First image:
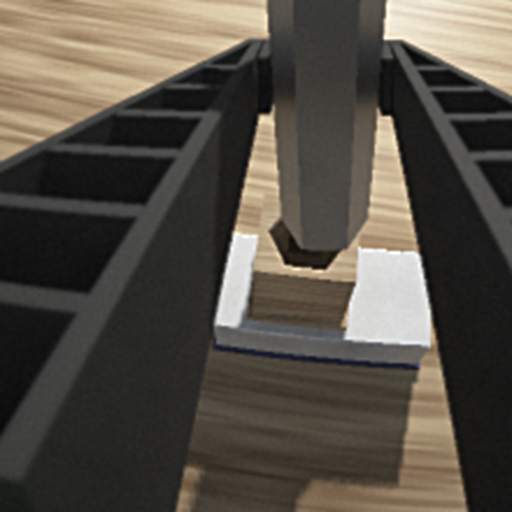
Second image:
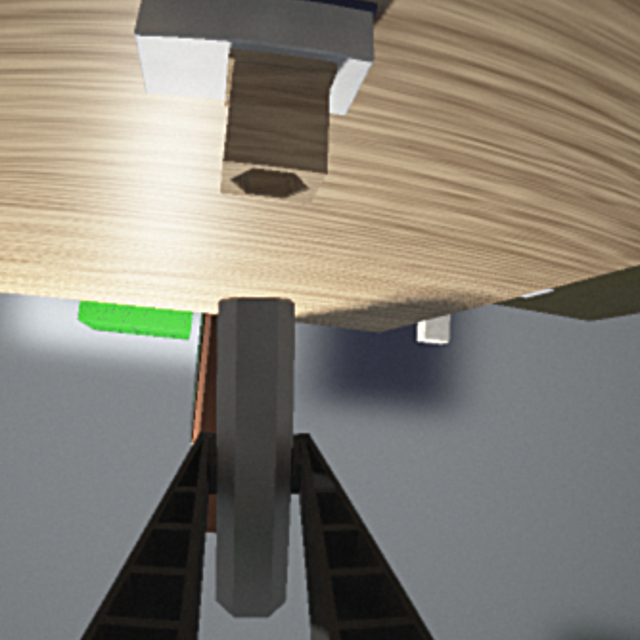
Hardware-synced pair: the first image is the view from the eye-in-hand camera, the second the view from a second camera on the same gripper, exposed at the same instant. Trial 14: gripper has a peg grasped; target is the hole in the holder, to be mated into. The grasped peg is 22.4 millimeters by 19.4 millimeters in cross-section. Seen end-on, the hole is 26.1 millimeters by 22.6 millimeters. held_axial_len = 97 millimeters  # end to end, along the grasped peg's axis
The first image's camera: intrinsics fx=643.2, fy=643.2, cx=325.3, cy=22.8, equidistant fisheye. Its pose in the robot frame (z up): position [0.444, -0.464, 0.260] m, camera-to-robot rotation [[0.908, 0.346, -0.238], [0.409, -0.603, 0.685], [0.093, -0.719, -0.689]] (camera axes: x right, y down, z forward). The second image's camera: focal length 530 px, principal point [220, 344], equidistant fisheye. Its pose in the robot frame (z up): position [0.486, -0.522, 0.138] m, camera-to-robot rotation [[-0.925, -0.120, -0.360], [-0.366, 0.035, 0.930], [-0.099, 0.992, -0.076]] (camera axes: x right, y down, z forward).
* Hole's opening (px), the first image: [308, 237]
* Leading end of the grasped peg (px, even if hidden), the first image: [324, 221]
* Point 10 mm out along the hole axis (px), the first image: [311, 222]
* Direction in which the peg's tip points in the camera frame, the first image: [-0.01, 0.80, 0.60]
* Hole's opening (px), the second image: [269, 184]
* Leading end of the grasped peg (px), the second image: [256, 298]
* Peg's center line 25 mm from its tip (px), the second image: [255, 384]
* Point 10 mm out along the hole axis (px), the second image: [267, 211]
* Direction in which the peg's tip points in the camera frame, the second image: [0.01, -1.00, -0.04]
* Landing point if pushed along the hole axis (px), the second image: [268, 163]
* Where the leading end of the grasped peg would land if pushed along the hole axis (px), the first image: [312, 284]
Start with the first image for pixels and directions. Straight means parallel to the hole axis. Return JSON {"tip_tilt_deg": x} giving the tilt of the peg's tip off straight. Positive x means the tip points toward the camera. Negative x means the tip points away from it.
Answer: {"tip_tilt_deg": 6}
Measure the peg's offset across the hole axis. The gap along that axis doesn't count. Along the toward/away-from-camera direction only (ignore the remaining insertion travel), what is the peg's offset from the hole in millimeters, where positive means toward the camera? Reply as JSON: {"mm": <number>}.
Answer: {"mm": 16.6}
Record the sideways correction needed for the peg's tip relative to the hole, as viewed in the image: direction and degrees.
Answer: Left, 6°
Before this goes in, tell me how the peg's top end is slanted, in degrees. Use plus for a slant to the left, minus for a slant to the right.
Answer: +6°
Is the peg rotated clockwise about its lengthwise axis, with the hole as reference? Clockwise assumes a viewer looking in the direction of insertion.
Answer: No
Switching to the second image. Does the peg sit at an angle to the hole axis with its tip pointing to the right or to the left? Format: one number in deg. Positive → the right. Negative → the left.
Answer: -5
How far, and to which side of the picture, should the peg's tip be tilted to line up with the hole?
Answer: 5° to the right
